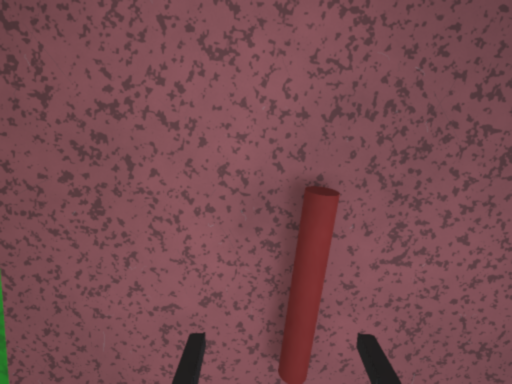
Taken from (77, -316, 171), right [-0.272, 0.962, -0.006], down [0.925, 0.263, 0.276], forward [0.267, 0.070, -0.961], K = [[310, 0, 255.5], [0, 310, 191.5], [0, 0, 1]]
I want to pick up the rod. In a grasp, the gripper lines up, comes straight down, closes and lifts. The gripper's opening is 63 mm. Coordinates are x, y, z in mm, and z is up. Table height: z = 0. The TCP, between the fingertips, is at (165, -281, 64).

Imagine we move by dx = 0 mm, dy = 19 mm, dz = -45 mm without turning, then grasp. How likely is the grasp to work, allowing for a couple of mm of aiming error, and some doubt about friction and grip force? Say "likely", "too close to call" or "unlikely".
unlikely

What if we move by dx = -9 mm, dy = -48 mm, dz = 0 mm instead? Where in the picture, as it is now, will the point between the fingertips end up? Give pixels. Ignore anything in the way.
(172, 294)

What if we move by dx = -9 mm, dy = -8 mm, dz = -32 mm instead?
(267, 276)
